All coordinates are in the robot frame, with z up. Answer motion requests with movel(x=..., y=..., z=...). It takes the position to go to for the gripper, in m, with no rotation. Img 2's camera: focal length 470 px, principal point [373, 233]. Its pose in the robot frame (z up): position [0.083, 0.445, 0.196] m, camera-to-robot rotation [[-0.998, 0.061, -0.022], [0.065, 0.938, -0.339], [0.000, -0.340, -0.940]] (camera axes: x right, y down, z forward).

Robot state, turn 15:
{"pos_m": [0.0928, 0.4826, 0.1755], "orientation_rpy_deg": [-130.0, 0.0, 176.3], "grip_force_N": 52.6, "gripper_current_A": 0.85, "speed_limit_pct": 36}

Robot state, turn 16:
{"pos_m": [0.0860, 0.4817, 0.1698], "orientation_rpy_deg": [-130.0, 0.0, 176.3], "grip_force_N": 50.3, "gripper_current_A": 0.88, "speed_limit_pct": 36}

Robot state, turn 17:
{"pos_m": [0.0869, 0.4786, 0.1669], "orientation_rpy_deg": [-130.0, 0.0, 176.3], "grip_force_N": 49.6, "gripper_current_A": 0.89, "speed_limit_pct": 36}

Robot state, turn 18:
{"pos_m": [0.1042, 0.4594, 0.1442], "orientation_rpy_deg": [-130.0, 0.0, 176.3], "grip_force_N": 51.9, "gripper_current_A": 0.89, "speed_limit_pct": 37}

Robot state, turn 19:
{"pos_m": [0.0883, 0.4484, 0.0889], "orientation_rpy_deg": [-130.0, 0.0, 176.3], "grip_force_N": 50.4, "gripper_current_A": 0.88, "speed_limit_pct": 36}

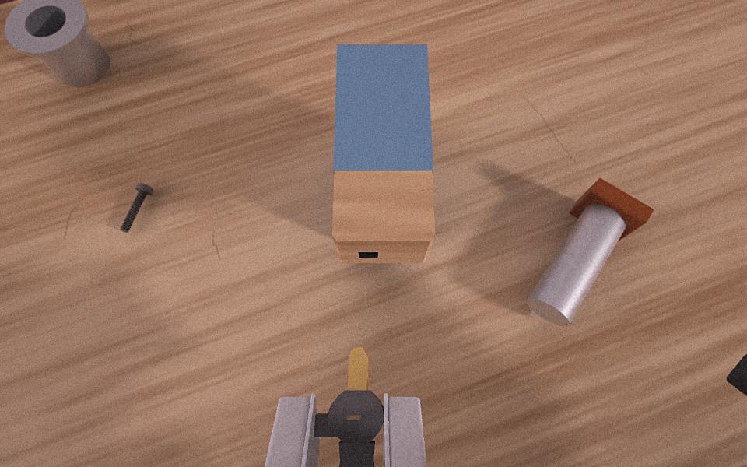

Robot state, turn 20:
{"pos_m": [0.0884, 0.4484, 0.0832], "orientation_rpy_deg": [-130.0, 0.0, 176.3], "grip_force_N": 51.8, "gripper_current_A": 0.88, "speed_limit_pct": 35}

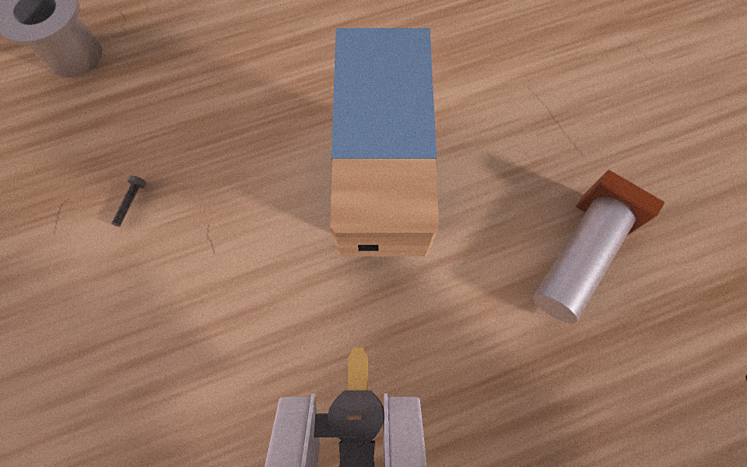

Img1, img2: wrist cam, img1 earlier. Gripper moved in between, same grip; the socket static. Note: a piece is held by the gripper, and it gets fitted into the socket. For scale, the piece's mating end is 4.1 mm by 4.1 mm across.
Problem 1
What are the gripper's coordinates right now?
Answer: [0.0884, 0.4484, 0.0832]
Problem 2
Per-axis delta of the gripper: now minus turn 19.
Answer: [0.0001, 0.0000, -0.0057]
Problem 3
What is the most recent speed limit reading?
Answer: 35%
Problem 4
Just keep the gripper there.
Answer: movel(x=0.0884, y=0.4484, z=0.0832)
